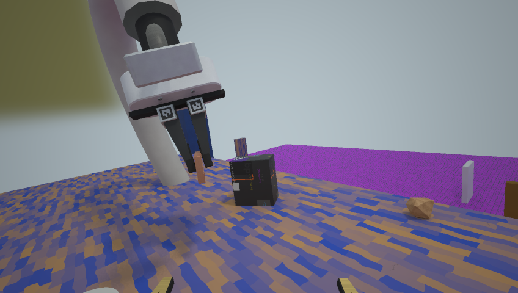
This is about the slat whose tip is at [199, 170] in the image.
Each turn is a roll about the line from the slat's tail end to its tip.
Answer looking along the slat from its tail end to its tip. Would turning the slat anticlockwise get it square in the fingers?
No

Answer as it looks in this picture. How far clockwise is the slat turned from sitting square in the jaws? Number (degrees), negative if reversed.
8.3

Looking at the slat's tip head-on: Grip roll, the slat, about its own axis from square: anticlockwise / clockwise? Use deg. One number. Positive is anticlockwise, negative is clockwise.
-8.3
